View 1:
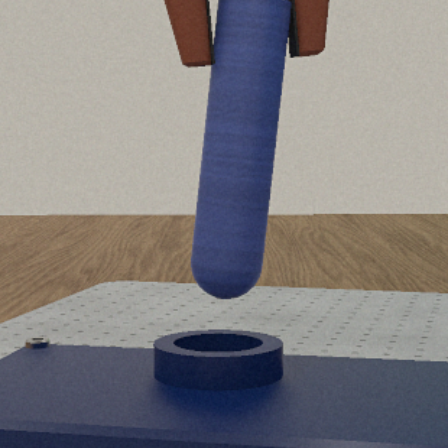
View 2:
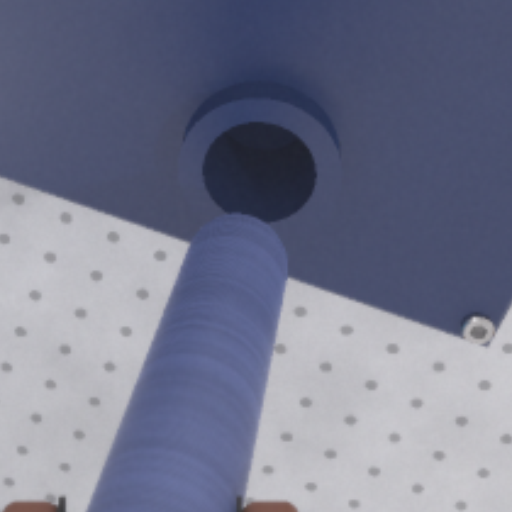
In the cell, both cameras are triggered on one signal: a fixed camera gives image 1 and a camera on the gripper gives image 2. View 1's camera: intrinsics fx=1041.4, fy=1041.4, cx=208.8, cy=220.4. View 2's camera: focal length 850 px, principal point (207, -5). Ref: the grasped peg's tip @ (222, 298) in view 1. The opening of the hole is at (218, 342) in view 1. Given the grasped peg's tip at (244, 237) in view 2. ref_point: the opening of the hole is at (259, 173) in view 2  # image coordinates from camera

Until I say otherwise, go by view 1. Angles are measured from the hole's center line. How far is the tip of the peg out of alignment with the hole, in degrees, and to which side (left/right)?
6.3 degrees, left
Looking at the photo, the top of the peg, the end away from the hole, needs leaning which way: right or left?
left
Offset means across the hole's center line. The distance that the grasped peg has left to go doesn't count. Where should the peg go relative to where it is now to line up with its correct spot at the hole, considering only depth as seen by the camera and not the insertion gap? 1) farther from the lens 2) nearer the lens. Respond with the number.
2
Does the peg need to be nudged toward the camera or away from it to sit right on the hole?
Toward it
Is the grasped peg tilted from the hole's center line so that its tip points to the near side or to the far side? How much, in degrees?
near side, 1.3°
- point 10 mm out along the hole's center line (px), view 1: (218, 303)
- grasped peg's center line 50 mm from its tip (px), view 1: (243, 105)
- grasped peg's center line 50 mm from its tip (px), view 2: (184, 448)
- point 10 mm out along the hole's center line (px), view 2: (257, 200)
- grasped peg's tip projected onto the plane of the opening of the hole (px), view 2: (247, 209)
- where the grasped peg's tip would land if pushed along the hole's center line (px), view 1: (222, 335)
